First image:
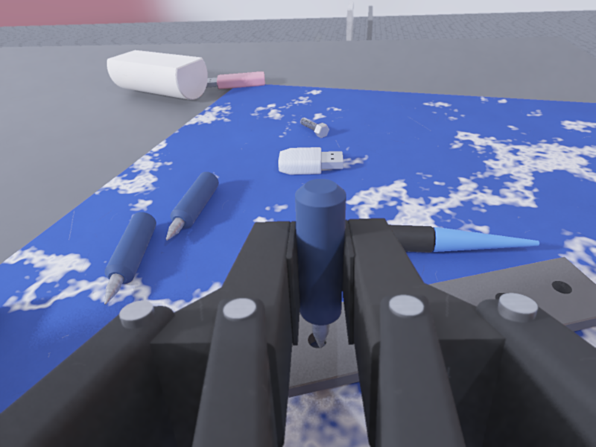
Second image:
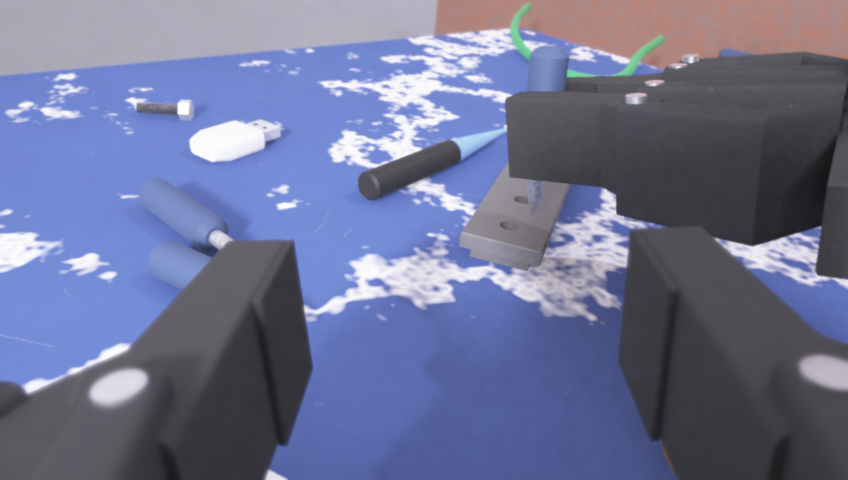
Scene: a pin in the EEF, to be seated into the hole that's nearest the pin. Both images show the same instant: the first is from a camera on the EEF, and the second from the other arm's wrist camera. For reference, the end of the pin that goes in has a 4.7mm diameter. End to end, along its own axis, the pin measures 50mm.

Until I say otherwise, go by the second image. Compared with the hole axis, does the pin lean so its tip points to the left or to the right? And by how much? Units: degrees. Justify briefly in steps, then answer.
Tip at (532, 214)
50 mm back along its center line: (550, 48)
If it were straight, that would be at (565, 51)
The difference has a component of 15.5 px to the left
At about 3.71 px/mm, that's 15.5 / 3.71 = 4.2 mm
Its rear end leans asin(4.2 / 50) = 5° that way, so its tip points to the right
=> Right, 5°
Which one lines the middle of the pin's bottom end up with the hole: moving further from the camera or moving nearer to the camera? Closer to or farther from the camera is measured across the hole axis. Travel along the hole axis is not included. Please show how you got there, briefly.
The second image: tip at (532, 214), hole at (509, 225)
The first image: tip at (320, 347), hole at (317, 339)
Let g be the gap along the axis, d the offset away from the second image's camera, and s the offset to the right in the second image
s ≈ 6.5 mm
In the second image it looks 4.6 mm out along the axis: 0.89 g + 0.46 d - 0.01 s = 4.6
In the first image it looks 0.8 mm across the axis (right is positive): 0.94 d + 0.34 s = 0.8
Solving: g = 6.0 mm, d = -1.5 mm
=> Further
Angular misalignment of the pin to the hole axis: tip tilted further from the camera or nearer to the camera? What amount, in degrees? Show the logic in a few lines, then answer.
If it were straight, the pin would be seen about 64° from end-on
It's seen about 67° from end-on
Its rear end leans 67 - 64 = 3° further from the camera, so its tip points nearer to the camera
=> Nearer, 3°
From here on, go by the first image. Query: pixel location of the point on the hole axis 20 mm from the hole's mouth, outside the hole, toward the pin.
(316, 295)
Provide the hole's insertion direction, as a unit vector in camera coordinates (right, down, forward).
[0.05, 0.79, 0.61]
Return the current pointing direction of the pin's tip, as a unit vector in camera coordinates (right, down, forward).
[0.03, 0.84, 0.54]
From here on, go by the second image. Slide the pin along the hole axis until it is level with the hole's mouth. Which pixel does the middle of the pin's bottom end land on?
(529, 231)
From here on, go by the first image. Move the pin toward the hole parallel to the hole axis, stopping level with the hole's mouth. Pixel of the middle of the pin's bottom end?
(320, 359)
